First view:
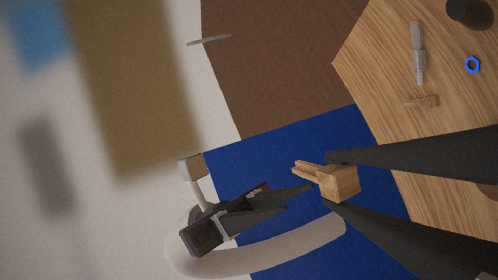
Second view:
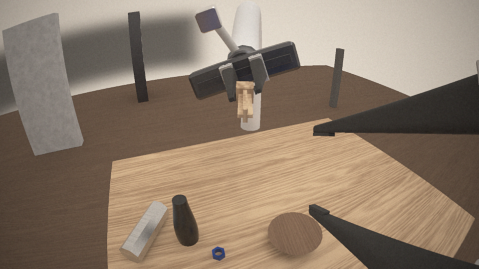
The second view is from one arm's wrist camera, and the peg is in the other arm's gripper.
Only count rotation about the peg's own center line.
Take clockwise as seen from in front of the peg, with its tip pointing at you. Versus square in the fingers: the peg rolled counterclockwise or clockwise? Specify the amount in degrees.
clockwise, 19°
